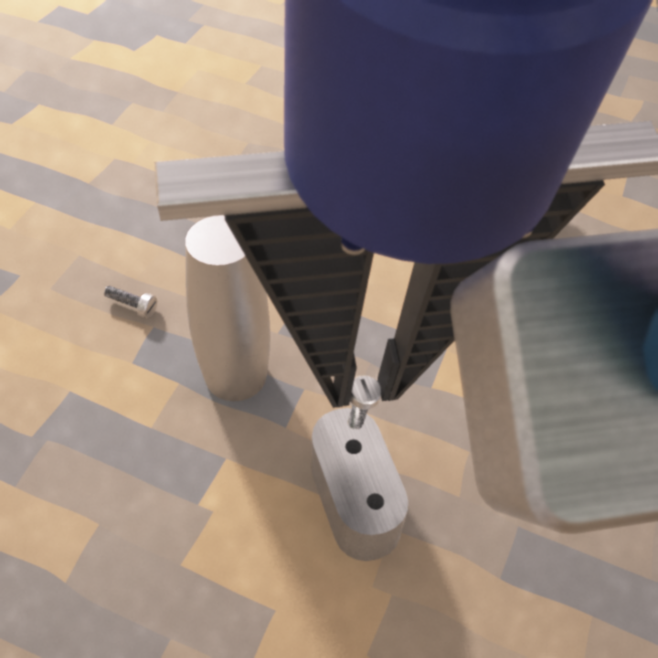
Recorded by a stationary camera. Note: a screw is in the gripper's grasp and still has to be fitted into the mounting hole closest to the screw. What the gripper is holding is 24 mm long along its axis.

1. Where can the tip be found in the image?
(355, 422)
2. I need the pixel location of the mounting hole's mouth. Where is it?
(353, 446)
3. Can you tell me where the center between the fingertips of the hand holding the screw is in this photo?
(363, 392)
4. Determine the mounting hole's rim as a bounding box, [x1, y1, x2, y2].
[345, 439, 362, 454]
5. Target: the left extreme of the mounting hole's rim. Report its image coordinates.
(345, 445)
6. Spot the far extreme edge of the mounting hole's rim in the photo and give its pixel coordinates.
(354, 439)
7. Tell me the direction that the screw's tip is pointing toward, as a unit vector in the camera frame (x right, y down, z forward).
[-0.12, 0.58, 0.81]
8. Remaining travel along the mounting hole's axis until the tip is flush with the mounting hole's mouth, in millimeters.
19 mm
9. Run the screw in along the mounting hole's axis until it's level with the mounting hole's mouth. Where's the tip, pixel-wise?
(352, 448)
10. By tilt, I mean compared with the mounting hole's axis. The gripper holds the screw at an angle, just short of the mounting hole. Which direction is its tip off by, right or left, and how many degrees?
Left, 5 degrees
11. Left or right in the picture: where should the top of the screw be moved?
Left
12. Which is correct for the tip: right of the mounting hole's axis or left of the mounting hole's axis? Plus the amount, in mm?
0 mm
